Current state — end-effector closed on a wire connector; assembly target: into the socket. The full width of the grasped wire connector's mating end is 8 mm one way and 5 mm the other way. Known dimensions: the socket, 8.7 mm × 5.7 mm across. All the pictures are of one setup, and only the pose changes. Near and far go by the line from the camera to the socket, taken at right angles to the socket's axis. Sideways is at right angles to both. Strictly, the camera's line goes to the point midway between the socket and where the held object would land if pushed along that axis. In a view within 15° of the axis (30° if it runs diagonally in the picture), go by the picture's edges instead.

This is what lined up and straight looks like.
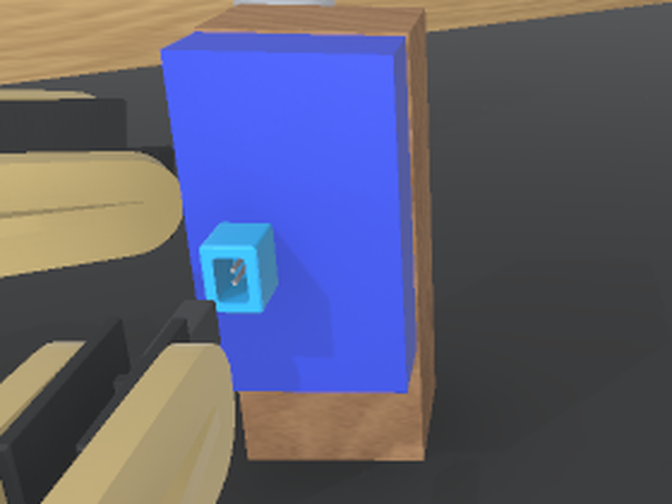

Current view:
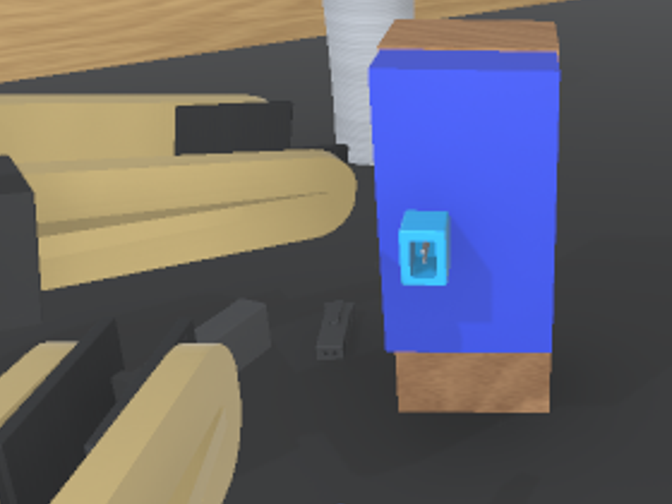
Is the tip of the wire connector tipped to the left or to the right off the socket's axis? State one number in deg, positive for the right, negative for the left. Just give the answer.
20
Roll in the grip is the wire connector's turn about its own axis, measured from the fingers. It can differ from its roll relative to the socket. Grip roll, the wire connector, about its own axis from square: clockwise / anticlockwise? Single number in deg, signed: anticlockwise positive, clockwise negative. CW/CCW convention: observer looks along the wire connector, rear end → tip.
0
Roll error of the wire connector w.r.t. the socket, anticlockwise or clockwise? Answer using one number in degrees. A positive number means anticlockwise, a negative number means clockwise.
0
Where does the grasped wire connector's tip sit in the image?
x=256, y=322
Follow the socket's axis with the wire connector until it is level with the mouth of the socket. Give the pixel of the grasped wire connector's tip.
x=317, y=208
